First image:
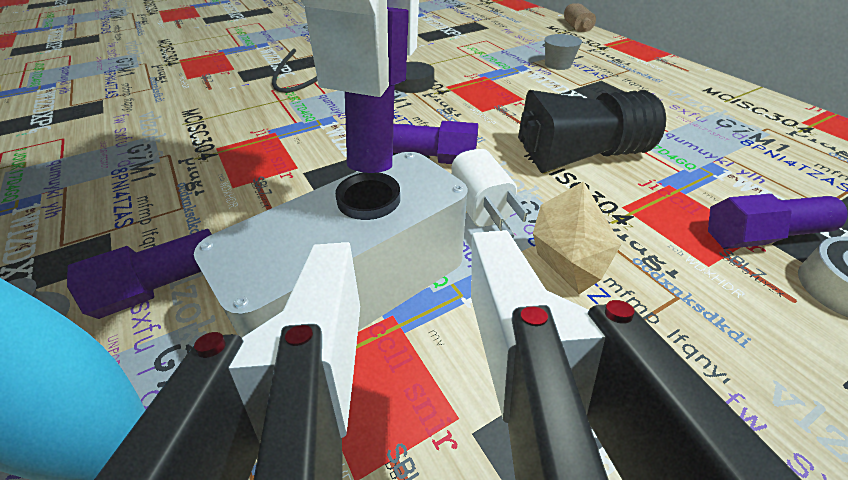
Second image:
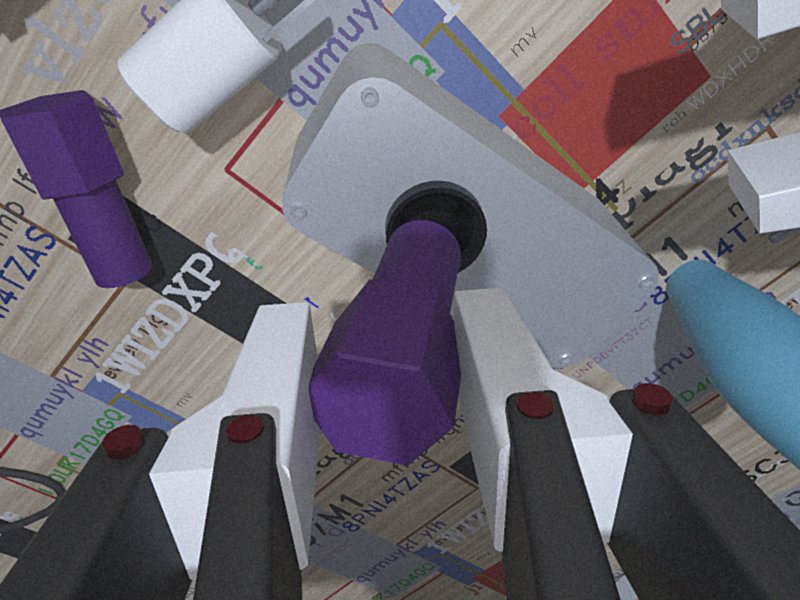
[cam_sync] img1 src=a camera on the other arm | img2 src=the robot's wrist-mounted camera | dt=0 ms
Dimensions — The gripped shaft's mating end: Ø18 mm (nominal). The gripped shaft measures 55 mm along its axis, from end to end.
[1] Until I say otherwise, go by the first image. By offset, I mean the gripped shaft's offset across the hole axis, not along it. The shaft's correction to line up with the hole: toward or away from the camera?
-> Toward
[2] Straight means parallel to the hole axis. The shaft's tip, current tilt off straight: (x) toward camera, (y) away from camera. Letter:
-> x
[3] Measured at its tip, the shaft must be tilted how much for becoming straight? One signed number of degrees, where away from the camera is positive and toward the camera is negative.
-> +13°
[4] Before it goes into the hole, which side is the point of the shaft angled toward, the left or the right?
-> It's angled toward the left.
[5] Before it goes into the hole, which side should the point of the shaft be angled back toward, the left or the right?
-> It should be angled back toward the right.
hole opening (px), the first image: (367, 190)
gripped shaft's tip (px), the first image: (369, 164)
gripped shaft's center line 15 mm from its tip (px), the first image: (369, 126)
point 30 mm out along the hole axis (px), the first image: (358, 122)
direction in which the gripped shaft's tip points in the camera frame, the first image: [-0.06, 0.86, 0.51]
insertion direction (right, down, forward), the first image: [0.01, 0.72, 0.69]
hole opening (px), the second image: (436, 235)
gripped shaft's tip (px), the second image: (423, 254)
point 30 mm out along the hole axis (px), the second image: (453, 300)
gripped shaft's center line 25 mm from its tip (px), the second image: (405, 312)
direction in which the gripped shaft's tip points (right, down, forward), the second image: [0.18, -0.54, 0.82]
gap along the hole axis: 10 mm
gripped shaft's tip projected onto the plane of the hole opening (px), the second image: (419, 235)
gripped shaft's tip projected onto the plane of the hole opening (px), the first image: (372, 184)
